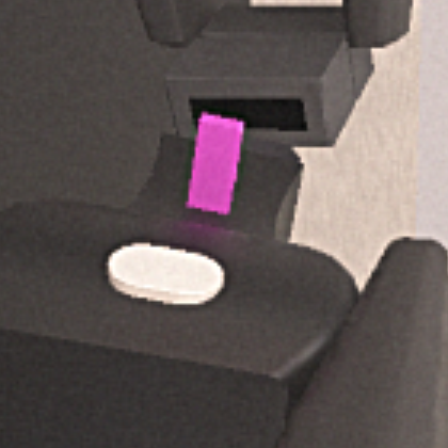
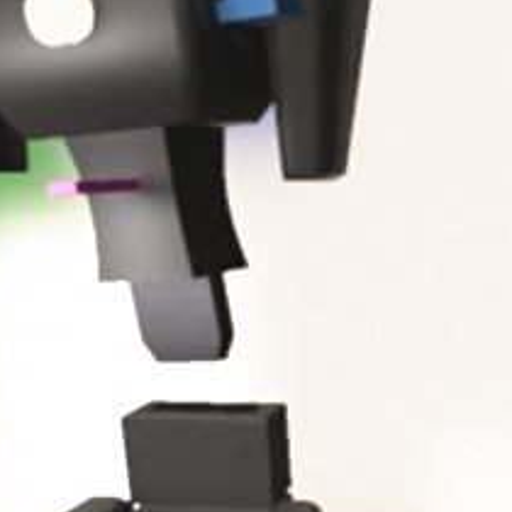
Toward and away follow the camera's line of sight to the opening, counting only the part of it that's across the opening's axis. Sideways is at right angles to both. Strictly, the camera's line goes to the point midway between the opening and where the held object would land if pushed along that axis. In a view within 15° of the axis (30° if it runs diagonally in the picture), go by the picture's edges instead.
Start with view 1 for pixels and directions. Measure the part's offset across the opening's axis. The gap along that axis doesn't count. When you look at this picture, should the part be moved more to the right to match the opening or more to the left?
left
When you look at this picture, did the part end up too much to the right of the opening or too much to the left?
right
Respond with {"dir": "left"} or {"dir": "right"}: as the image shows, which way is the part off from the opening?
{"dir": "right"}
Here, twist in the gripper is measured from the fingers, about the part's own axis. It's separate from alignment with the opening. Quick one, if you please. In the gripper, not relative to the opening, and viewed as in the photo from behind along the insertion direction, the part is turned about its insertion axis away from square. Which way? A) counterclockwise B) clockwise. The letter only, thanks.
B
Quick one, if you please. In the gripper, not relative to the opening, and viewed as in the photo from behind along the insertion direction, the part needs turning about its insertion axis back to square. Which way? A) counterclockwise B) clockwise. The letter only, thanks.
A
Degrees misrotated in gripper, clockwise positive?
+16°
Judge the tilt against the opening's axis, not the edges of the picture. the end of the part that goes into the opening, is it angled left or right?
left
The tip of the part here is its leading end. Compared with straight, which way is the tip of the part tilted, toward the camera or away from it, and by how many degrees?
Away from the camera, 4°
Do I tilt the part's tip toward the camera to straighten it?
Yes.
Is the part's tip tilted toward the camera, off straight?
No.
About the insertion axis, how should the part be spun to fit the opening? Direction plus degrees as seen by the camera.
CCW 18°
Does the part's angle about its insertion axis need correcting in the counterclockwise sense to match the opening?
Yes.
